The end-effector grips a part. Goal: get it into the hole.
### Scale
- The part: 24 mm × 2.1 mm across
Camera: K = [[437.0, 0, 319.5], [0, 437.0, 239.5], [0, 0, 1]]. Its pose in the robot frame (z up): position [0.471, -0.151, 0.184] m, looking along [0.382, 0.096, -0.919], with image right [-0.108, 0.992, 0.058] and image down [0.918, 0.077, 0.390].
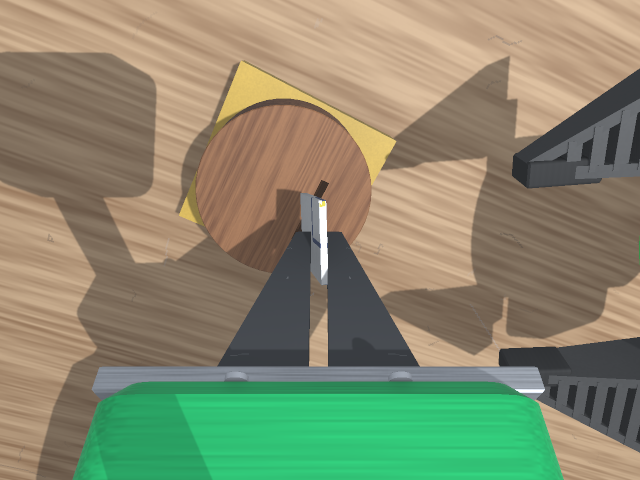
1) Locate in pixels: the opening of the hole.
(309, 211)
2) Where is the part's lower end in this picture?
(304, 227)
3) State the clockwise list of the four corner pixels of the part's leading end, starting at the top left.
(300, 193), (306, 192), (308, 260), (302, 261)
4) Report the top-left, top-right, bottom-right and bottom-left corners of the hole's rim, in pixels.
(321, 179), (329, 183), (298, 242), (291, 238)
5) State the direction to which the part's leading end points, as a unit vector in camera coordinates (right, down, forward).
[-0.20, -0.17, 0.96]
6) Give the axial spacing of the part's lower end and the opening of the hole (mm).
7.3 mm
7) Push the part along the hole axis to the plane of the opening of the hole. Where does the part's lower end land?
(304, 220)
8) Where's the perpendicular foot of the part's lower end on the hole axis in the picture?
(310, 218)
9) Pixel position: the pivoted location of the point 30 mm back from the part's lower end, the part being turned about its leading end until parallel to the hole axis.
(307, 265)
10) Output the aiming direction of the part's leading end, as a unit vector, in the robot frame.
[0.24, -0.12, -0.96]
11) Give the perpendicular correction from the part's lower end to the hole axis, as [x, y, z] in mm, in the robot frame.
[-3.4, 1.8, 0.0]
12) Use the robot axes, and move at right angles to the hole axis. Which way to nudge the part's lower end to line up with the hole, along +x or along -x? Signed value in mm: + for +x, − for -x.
-3.4
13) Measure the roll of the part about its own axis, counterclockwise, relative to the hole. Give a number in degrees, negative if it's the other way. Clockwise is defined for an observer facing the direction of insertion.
27
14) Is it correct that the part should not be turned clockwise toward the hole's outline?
No
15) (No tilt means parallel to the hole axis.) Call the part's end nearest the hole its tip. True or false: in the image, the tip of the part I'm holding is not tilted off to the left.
False
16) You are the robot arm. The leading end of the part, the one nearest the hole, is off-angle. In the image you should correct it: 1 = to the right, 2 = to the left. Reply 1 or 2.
1
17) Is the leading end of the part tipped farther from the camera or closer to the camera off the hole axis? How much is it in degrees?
Farther, 12°
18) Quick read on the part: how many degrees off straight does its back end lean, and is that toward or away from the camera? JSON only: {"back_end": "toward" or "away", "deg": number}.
{"back_end": "toward", "deg": 12}
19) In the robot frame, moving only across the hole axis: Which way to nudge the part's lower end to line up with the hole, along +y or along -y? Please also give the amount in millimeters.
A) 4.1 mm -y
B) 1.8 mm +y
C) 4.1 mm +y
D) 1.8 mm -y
B
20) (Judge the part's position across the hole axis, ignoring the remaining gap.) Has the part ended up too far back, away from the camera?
Yes
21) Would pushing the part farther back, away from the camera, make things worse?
Yes
